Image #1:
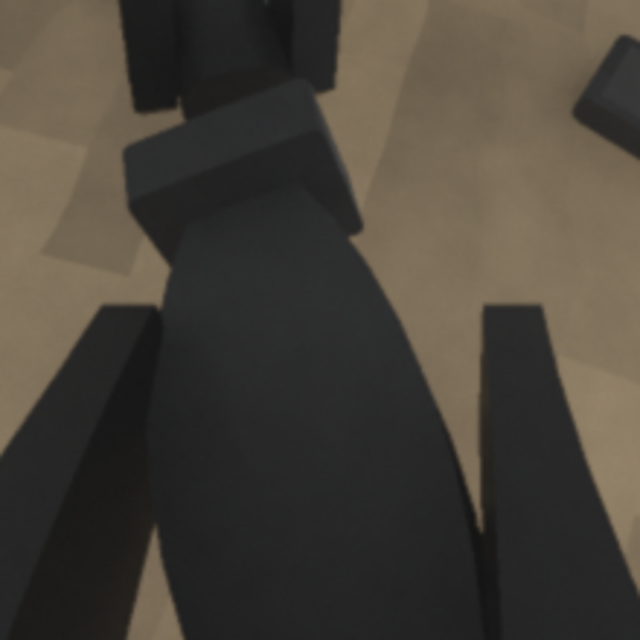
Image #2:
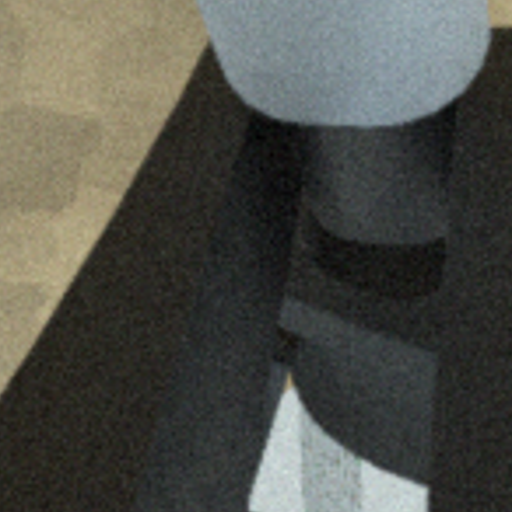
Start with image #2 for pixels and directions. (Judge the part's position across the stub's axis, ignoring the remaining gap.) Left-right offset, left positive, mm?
1.8 mm
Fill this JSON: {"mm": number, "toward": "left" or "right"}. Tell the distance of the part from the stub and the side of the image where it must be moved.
{"mm": 1.8, "toward": "right"}
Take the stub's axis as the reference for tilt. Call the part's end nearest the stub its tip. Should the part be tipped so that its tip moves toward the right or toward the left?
Its tip should move toward the left.
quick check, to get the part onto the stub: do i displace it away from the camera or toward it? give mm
toward the camera, 1.0 mm
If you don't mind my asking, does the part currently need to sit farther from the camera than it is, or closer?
closer
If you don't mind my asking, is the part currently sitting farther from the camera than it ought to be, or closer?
farther
